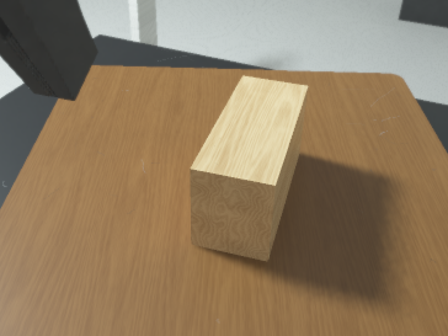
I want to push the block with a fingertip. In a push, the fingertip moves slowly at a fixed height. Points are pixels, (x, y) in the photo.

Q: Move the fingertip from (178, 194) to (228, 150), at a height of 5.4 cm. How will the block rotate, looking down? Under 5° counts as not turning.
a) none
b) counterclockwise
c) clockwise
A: a
